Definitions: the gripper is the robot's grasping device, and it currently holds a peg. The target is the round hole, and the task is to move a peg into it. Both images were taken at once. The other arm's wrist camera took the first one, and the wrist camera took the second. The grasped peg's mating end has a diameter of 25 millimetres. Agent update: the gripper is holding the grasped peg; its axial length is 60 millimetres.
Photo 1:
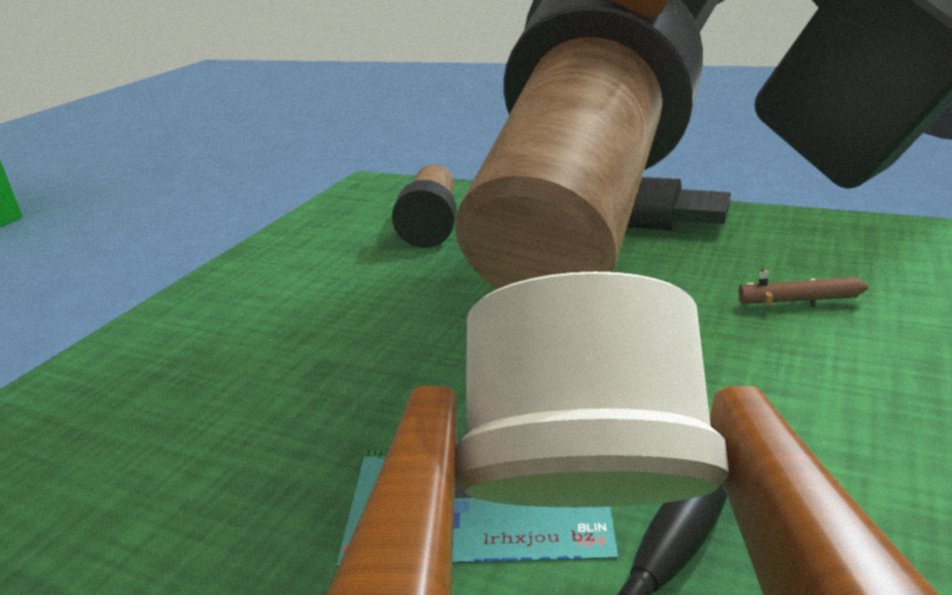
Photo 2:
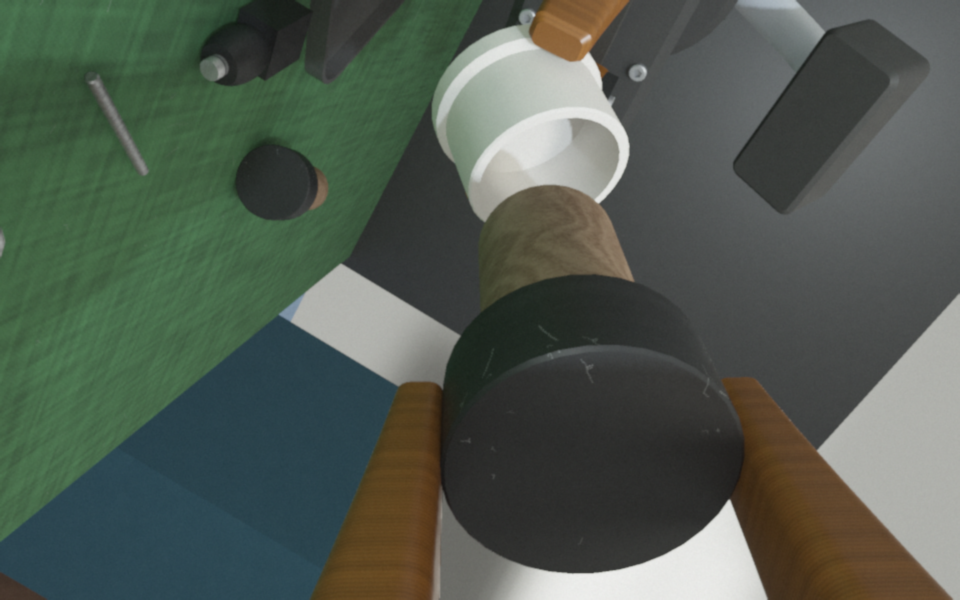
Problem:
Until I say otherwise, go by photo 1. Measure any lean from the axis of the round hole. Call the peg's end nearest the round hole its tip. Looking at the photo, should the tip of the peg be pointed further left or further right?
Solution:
It should be pointed further right.
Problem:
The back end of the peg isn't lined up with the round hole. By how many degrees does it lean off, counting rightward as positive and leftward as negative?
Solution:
+16°
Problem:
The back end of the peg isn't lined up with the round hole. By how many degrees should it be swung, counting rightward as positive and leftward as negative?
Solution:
-16°
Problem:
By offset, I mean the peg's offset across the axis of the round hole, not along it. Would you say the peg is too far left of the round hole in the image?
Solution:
Yes
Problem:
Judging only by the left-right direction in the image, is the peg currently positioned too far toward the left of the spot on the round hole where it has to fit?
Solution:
Yes
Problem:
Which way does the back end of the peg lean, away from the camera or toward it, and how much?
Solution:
Away from the camera, 23 degrees.
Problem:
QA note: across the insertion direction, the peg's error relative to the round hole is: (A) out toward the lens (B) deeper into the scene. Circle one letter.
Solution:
B
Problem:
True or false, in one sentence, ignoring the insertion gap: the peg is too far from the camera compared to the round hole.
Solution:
True, it is too far from the camera.
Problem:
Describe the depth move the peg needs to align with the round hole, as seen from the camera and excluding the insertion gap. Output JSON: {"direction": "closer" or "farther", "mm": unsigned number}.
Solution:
{"direction": "closer", "mm": 1.6}
